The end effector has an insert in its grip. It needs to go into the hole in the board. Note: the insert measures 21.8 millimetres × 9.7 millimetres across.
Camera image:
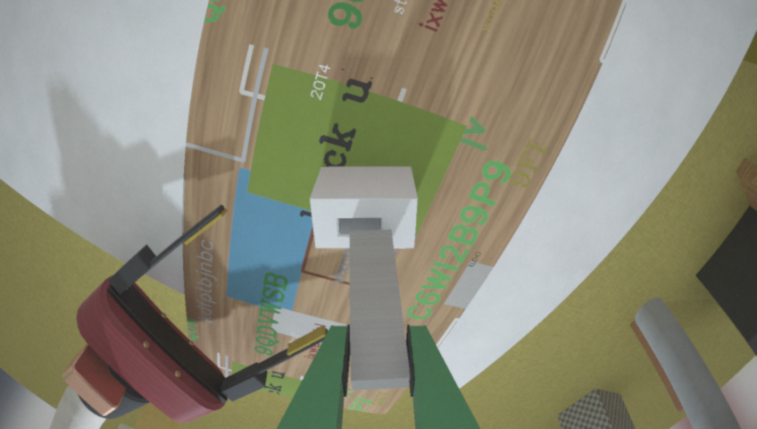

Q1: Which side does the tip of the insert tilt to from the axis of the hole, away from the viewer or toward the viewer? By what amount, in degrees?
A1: Toward, 8°
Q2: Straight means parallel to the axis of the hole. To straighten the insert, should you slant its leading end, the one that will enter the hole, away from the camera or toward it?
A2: away
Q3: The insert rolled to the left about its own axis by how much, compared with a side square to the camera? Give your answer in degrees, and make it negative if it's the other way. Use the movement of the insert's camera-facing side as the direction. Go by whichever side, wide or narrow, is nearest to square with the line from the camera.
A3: -2
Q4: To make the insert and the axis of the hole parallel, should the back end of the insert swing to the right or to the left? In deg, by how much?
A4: Left, 4°
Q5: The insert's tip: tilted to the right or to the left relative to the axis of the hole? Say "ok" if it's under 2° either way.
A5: Left
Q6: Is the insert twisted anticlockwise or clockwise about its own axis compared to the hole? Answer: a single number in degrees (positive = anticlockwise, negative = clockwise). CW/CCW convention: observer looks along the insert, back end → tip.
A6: 0
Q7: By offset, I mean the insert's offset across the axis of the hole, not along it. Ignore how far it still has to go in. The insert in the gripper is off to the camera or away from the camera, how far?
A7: Away from the camera, 3.9 mm.
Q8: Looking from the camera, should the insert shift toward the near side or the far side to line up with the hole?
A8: Near side
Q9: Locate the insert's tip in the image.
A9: [370, 236]
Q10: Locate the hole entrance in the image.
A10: [359, 227]
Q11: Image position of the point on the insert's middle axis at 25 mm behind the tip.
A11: [372, 272]
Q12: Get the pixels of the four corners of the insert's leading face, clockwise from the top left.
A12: [349, 230], [391, 229], [390, 242], [350, 244]
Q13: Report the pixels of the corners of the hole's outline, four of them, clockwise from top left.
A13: [338, 219], [381, 219], [381, 235], [339, 235]
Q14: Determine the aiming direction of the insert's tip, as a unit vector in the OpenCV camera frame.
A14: [-0.06, -0.64, 0.77]
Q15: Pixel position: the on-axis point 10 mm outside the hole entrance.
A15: [358, 238]
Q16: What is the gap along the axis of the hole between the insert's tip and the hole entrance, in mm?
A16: 2.5 mm
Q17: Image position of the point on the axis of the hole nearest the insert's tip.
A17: [359, 230]
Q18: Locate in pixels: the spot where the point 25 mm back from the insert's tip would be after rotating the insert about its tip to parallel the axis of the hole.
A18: [369, 267]
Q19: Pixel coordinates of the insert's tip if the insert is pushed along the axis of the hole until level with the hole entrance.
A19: [370, 234]
